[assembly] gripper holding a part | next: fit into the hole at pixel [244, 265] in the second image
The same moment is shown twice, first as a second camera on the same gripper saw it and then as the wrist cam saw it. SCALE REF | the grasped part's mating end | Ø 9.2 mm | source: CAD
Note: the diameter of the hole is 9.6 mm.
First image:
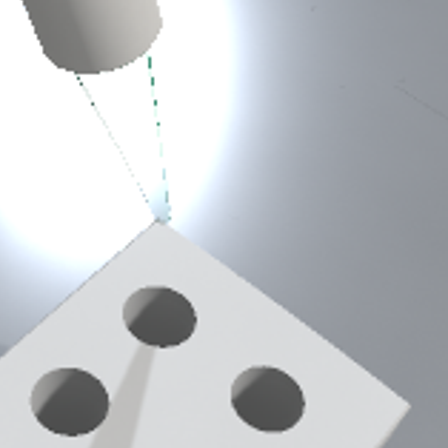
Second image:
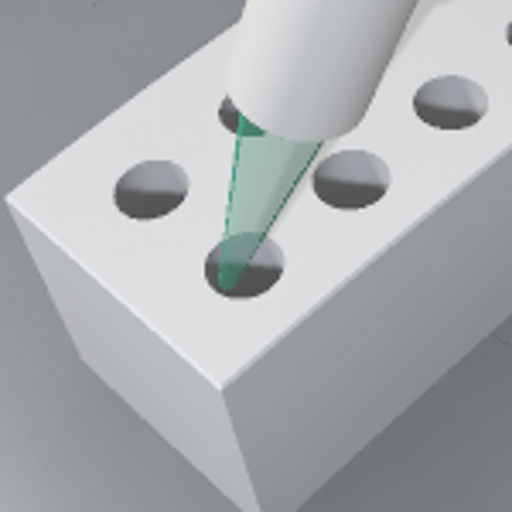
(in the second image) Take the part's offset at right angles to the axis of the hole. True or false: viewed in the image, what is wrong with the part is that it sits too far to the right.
False
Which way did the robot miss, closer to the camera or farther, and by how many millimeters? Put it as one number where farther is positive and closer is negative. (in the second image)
-8.3 mm
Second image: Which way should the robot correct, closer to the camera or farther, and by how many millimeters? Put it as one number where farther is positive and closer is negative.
+8.3 mm
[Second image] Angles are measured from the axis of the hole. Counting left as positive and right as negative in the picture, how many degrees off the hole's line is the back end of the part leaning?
-19°
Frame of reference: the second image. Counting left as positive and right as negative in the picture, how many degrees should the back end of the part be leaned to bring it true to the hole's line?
19°
